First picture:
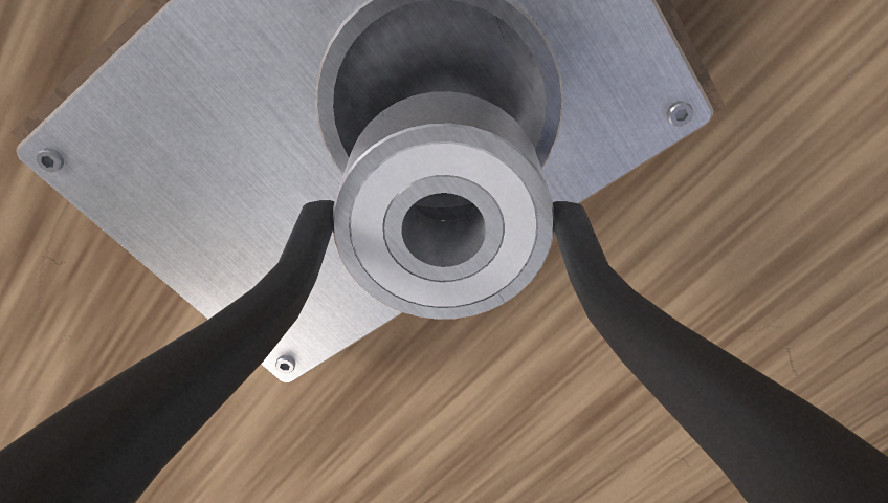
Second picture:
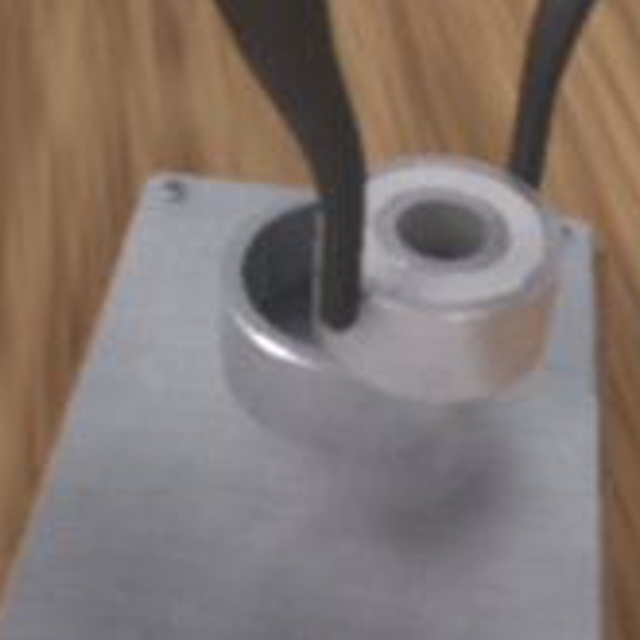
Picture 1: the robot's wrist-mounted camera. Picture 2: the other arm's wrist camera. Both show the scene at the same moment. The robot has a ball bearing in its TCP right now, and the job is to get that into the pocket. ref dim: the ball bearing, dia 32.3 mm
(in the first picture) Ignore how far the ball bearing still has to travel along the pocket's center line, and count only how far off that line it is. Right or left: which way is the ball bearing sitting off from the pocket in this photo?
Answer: right

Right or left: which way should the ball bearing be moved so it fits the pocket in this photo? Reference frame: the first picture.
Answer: left

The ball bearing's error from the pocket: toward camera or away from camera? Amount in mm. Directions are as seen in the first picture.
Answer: Away from camera, 12.7 mm.
